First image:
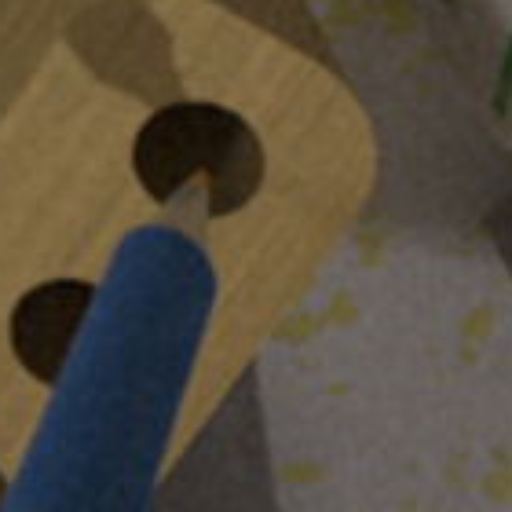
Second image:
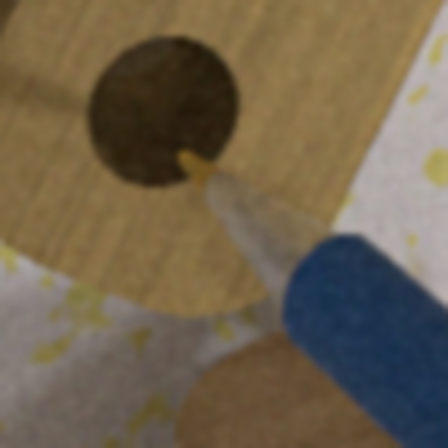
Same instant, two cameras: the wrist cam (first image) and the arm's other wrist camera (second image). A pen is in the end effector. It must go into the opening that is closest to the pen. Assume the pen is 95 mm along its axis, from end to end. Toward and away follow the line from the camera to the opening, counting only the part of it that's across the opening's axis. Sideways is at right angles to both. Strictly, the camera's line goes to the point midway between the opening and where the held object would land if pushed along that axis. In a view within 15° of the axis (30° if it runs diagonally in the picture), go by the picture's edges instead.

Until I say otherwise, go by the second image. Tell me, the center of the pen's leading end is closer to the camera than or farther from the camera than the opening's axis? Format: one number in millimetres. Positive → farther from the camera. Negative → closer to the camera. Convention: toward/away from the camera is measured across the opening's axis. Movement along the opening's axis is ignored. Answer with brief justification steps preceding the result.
The second image: leading end at [183, 156], opening at [163, 111]
The first image: leading end at [202, 174], opening at [198, 159]
Let g be the gap along the axis, d the offset away from the second image's camera, and s the offset to the right in the second image
s ≈ 0.0 mm
In the second image it looks 3.9 mm out along the axis: 0.47 g + 0.88 d = 3.9
In the first image it looks 1.4 mm out along the axis: 0.52 g - 0.86 d + 0.04 s = 1.4
Solving: g = 5.3 mm, d = 1.6 mm
Answer: 1.6

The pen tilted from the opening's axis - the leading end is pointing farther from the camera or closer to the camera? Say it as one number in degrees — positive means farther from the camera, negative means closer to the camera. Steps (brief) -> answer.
Leading end at [183, 156]
30 mm back along its center line: [394, 347]
If it were straight, that would be at [270, 353]
The difference has a component of 69.6 px farther from the camera
At about 12.52 px/mm, that's 69.6 / 12.52 = 5.6 mm
Its tail end leans asin(5.6 / 30) = 11° that way, so its leading end points closer to the camera
Answer: -11

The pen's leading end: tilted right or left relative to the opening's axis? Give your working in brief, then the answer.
Leading end at [183, 156]
30 mm back along its center line: [394, 347]
If it were straight, that would be at [270, 353]
The difference has a component of 116.6 px right
At about 13.89 px/mm, that's 116.6 / 13.89 = 8.4 mm
Its tail end leans asin(8.4 / 30) = 16° that way, so its leading end points left
Answer: Left
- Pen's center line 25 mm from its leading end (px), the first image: [158, 289]
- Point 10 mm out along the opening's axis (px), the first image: [216, 213]
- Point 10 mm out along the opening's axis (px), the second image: [188, 166]
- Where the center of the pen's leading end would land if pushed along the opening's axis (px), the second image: [170, 127]
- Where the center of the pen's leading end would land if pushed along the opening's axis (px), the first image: [193, 146]

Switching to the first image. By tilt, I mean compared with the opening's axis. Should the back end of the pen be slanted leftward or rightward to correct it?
It should be slanted rightward.

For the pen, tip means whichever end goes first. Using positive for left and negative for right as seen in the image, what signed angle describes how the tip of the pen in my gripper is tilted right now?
-17°
